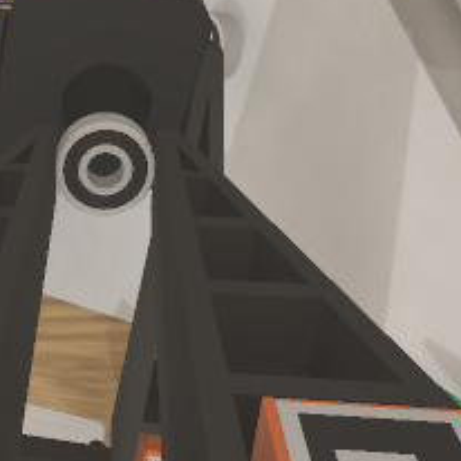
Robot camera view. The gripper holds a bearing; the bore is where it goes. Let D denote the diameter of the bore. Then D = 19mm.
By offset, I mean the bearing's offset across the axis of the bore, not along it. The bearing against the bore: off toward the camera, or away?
away
